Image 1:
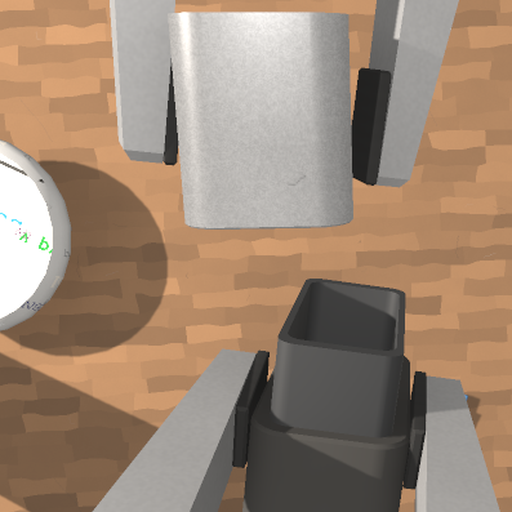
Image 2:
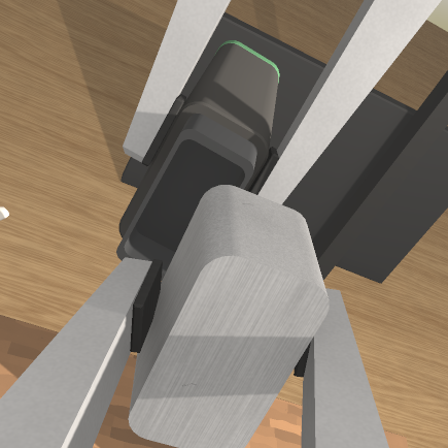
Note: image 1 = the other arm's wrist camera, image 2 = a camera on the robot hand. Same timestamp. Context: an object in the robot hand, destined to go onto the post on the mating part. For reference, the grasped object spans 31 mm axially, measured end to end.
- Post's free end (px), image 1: x=349, y=312
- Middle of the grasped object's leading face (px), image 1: x=278, y=203
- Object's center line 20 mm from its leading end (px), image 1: x=272, y=86
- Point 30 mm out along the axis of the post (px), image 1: x=370, y=146
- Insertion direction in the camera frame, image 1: [-0.14, 0.95, 0.28]
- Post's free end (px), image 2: x=183, y=212
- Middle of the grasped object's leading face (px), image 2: x=222, y=280
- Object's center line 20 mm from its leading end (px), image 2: x=224, y=332
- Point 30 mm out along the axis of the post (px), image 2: x=160, y=268
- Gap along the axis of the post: 18 mm
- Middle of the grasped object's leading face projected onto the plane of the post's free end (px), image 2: x=229, y=247
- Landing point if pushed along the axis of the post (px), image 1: x=269, y=297
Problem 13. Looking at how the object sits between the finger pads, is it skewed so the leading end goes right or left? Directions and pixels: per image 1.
Right
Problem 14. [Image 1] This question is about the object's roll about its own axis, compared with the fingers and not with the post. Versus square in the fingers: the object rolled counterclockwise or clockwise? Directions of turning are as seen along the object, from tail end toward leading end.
Clockwise
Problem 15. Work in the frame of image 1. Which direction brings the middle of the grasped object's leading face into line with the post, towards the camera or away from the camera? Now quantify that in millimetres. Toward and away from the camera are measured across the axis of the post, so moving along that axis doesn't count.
4 mm towards
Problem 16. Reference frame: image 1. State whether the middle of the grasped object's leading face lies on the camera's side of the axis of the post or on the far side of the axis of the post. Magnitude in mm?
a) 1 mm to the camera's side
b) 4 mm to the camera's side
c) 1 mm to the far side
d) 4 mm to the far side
d
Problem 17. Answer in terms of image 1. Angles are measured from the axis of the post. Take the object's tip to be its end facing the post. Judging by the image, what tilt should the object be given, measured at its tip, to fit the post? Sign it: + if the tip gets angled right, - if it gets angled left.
-8°
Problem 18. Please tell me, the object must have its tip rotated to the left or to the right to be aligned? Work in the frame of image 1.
To the left.
